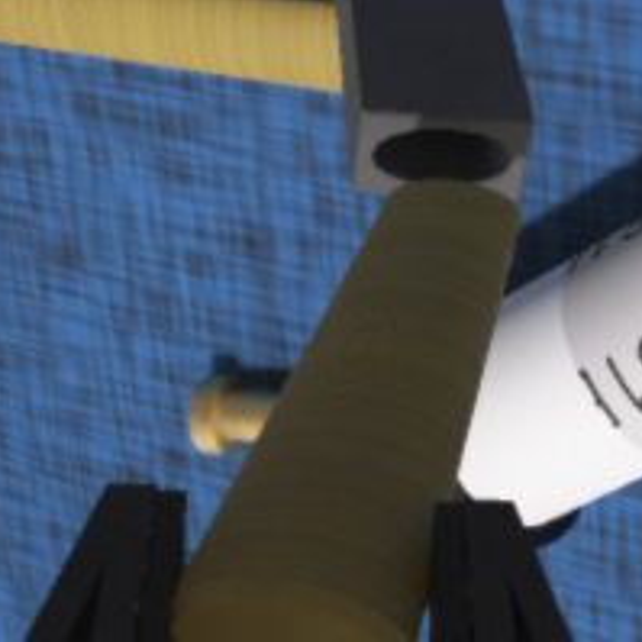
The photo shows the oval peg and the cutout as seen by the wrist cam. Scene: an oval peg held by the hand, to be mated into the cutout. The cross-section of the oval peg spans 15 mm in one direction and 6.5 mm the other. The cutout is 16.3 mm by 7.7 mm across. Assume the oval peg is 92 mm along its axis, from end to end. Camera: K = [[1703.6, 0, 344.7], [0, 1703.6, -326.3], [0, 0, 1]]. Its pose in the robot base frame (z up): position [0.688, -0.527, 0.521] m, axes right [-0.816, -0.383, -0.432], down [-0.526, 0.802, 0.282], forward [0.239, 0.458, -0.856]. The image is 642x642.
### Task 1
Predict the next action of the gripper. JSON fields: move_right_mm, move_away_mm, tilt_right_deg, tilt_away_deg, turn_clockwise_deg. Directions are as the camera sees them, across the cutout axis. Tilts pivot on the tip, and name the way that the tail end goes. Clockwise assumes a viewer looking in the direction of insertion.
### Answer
{"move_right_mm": -0.3, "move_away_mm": 0.2, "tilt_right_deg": 9, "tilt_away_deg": 25, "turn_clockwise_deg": 3}

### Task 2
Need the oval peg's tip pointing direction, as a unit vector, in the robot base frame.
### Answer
[0.08, 0.41, -0.91]

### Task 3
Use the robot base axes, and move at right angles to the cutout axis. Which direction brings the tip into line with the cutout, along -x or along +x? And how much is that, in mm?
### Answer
0.1 mm +x

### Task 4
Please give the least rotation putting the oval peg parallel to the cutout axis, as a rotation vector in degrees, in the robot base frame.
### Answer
[-13, -21, -10]

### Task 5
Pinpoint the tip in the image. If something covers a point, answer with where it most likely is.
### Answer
[454, 207]

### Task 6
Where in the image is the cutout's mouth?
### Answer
[442, 158]

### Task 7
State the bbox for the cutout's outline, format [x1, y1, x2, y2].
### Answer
[373, 130, 511, 185]

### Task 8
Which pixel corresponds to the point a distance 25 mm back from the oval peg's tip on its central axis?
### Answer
[426, 279]

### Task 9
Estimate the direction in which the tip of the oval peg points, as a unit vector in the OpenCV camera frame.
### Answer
[0.17, 0.03, 0.98]

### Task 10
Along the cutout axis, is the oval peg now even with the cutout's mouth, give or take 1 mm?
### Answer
No

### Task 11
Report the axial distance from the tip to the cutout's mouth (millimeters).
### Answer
9.0

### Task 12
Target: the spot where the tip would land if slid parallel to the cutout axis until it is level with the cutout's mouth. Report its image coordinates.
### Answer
[445, 156]

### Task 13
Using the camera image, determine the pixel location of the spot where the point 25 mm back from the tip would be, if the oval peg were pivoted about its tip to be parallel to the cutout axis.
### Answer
[483, 376]
